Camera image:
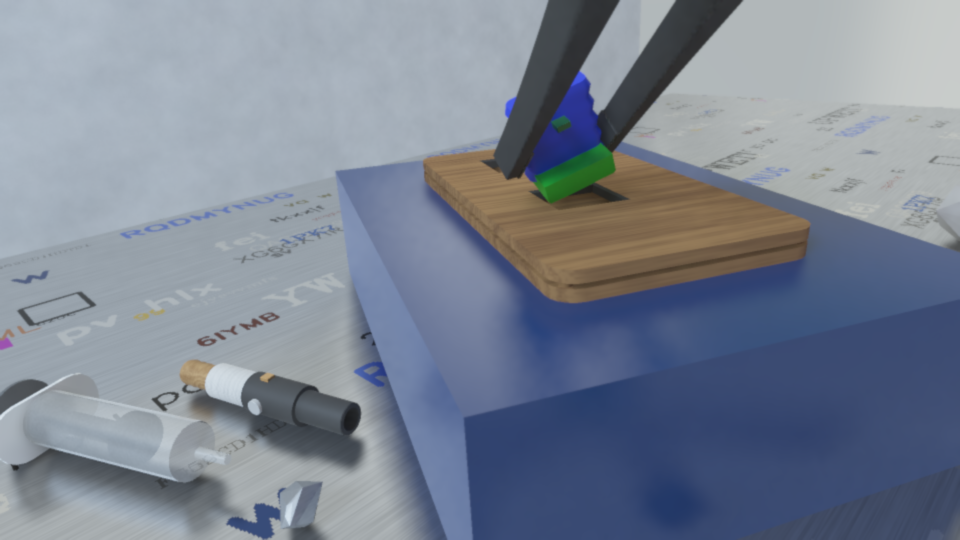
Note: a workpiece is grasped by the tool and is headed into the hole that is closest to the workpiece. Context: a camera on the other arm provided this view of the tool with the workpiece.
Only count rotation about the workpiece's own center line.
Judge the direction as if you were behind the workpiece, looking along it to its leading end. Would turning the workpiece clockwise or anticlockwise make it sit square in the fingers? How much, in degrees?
Anticlockwise, 12°
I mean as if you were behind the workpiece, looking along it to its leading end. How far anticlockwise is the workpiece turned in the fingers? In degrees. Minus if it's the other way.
-12
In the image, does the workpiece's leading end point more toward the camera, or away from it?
Away
